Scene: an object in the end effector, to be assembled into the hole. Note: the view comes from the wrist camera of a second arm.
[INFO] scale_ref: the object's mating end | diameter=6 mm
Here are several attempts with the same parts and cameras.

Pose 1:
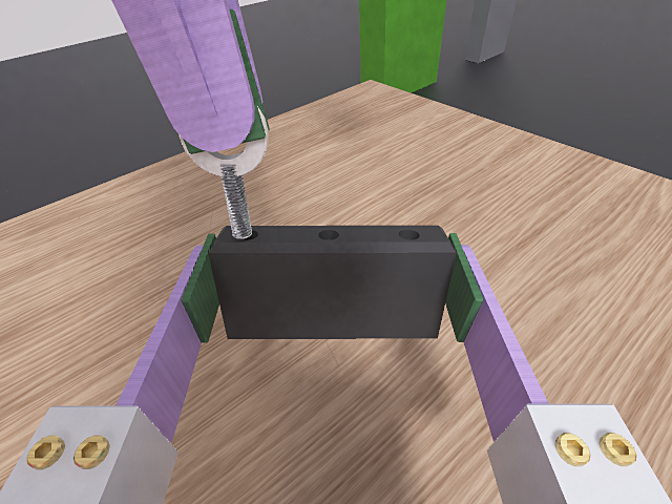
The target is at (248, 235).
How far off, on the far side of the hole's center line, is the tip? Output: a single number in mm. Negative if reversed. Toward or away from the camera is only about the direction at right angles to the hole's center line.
-1.0

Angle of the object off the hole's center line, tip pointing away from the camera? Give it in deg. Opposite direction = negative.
+2

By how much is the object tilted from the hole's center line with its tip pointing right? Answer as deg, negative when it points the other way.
+1

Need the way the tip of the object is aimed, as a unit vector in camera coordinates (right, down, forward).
[0.01, 0.83, 0.55]

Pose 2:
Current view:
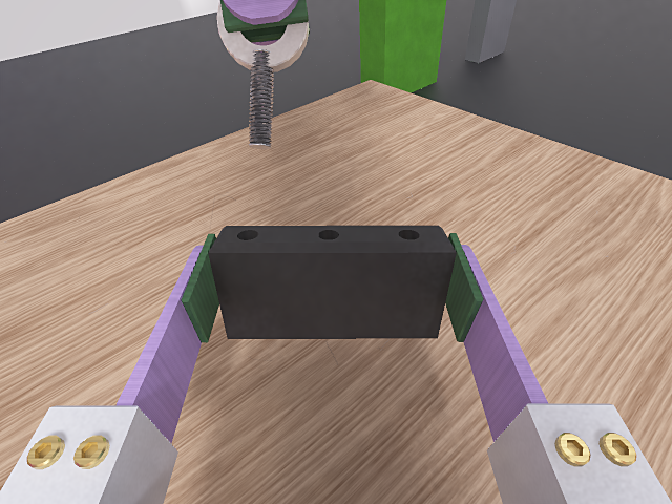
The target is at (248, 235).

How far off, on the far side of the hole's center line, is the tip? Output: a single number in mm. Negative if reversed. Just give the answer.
-6.6

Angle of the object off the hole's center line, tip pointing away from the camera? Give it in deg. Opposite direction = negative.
-25

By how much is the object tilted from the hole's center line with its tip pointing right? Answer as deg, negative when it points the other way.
-9

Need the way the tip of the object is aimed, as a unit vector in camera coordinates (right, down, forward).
[-0.05, 0.99, 0.09]
